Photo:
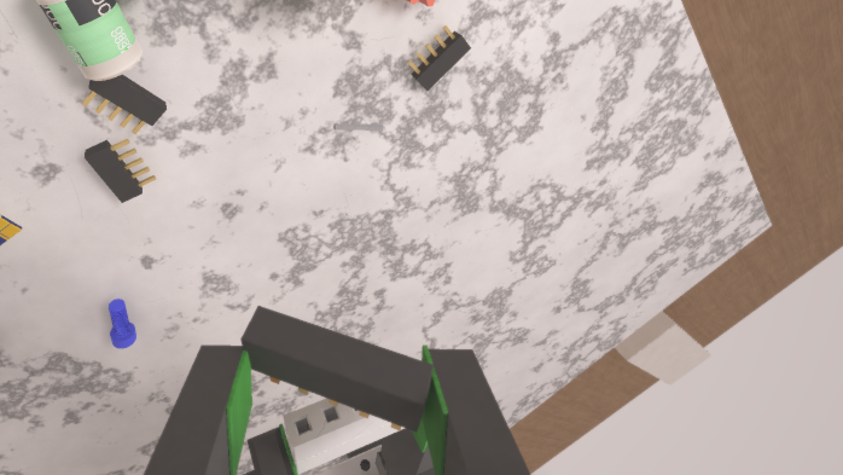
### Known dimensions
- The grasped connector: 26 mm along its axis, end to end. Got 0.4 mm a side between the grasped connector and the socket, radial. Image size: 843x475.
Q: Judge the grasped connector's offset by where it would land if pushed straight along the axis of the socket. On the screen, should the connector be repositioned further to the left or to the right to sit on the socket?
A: It should be repositioned further to the right.
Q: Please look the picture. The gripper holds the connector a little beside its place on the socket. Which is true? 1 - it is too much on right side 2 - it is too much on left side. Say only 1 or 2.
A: 2
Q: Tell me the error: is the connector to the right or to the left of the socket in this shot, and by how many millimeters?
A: To the left, 6.2 millimeters
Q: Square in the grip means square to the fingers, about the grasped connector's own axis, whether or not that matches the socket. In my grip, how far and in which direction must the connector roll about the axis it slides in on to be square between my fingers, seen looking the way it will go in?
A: 19° counterclockwise
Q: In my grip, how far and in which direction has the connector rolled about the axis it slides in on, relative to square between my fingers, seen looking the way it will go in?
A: 19° clockwise
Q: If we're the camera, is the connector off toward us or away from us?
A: toward us
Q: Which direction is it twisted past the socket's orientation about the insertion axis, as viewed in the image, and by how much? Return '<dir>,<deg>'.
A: clockwise,42
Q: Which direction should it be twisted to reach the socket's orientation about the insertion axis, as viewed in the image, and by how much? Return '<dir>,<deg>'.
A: counterclockwise,42
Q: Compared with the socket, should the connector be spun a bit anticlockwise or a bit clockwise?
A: anticlockwise
